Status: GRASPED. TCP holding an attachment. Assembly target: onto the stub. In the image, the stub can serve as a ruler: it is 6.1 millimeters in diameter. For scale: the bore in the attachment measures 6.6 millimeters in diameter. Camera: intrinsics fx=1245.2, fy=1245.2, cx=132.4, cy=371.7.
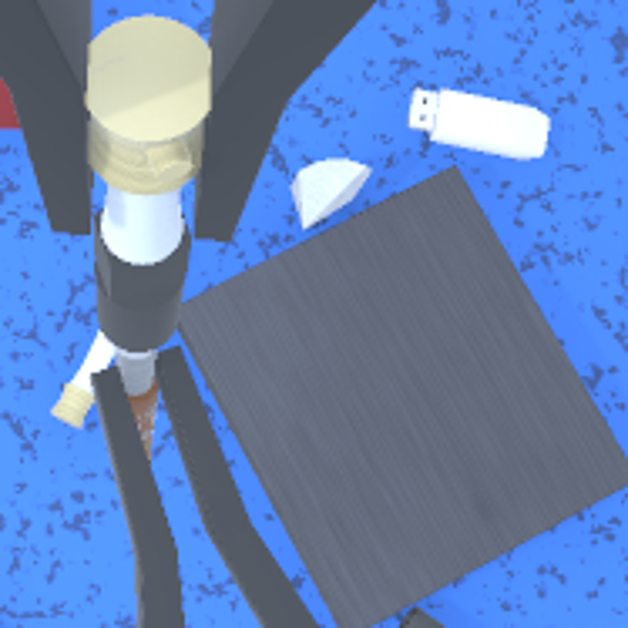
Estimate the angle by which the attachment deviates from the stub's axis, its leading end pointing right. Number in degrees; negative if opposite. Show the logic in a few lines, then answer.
Leading end at [138, 314]
50 mm back along its center line: [145, 155]
If it were straight, that would be at [145, 156]
The difference has a component of 0.2 px left
At about 10.18 px/mm, that's 0.2 / 10.18 = 0.0 mm
Its back end leans asin(0.0 / 50) = 0° that way
Final answer: 0
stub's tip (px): [136, 338]
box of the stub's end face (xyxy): [119, 322, 153, 355]
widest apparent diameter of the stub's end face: 35 px
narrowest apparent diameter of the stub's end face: 33 px
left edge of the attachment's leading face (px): [97, 312]
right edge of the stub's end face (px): [153, 339]
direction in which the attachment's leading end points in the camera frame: [-0.01, 0.27, 0.96]
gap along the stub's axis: 12.2 mm
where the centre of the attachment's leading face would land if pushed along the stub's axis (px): [136, 339]
